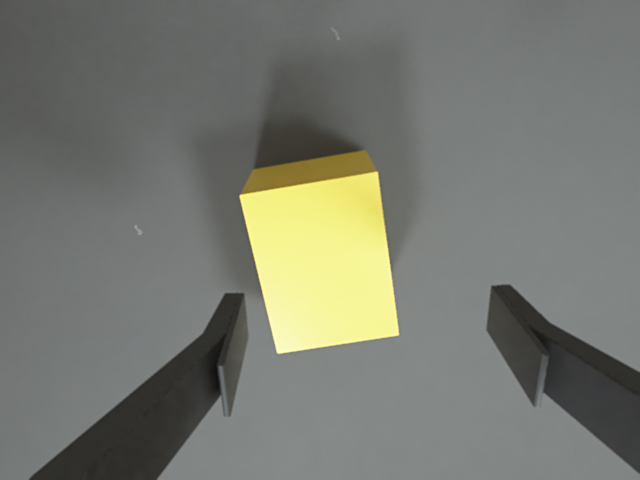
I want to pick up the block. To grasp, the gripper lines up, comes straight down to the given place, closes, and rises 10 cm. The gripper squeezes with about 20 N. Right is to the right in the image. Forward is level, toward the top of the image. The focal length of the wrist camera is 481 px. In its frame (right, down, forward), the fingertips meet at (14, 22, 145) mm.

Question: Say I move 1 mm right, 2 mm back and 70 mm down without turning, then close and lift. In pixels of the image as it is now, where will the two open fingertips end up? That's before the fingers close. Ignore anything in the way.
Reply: (270, 237) and (435, 232)

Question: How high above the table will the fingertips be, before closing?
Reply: 9 mm

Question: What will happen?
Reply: A finger hits the block on the way in.
